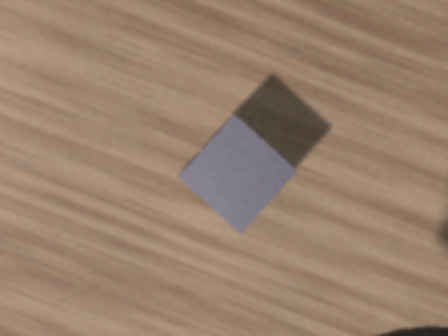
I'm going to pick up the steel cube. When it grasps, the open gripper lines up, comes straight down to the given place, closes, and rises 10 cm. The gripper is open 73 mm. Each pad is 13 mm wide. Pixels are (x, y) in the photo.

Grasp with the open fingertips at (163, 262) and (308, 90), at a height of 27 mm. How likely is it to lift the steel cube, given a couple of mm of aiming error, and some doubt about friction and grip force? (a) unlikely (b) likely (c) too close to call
c
